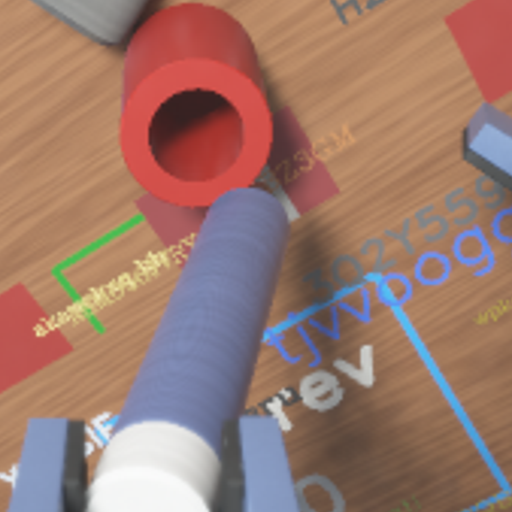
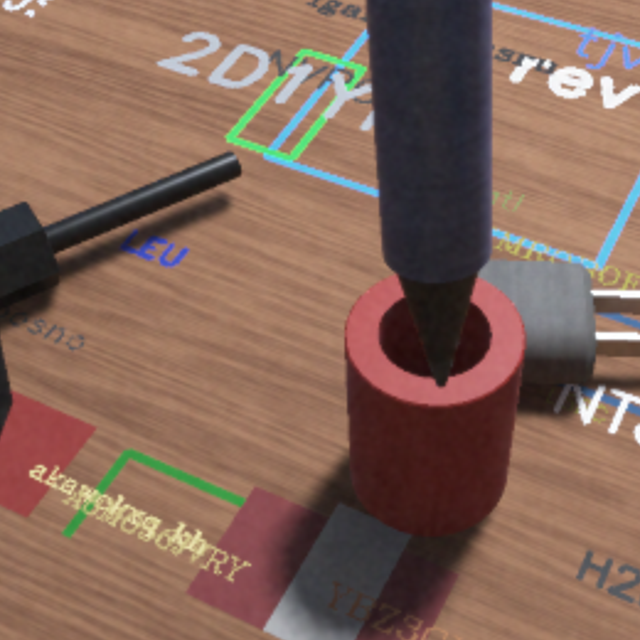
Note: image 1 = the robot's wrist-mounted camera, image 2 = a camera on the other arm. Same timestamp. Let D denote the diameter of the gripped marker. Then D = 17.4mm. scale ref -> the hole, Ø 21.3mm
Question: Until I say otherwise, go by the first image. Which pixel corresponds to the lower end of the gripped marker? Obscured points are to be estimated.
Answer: (263, 182)
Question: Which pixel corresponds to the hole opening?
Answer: (196, 136)
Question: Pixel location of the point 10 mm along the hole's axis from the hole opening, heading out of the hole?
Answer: (197, 152)
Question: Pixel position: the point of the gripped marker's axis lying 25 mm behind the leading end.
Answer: (249, 222)
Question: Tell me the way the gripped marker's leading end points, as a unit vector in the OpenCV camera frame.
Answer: [0.19, -0.52, 0.83]
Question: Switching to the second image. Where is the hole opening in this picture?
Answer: (434, 333)
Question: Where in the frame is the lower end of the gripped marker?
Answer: (441, 384)
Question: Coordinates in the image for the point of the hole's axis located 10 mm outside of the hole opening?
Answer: (436, 297)
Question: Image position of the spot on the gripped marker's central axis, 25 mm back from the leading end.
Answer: (437, 268)
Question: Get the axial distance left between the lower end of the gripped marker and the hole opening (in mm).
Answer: 6.5
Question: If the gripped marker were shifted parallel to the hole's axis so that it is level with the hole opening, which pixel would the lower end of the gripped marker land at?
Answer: (440, 406)
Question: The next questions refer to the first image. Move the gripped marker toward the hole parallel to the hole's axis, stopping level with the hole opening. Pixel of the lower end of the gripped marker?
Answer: (261, 171)
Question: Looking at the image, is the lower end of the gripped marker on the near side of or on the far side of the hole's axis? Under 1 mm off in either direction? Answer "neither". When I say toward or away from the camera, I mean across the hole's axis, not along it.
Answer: far side
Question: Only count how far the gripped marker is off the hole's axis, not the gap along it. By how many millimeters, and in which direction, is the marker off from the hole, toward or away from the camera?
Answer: 10.5 mm away from the camera
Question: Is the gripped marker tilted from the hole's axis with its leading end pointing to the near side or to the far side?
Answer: far side
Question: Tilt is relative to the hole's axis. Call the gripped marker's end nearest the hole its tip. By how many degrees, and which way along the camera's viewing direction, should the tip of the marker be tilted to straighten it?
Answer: 5° toward the camera
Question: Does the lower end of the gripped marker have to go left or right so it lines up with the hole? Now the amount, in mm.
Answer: 13.2 mm left
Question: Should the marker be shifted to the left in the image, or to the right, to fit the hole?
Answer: It should be shifted to the left.
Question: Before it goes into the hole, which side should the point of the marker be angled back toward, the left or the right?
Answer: It should be angled back toward the left.
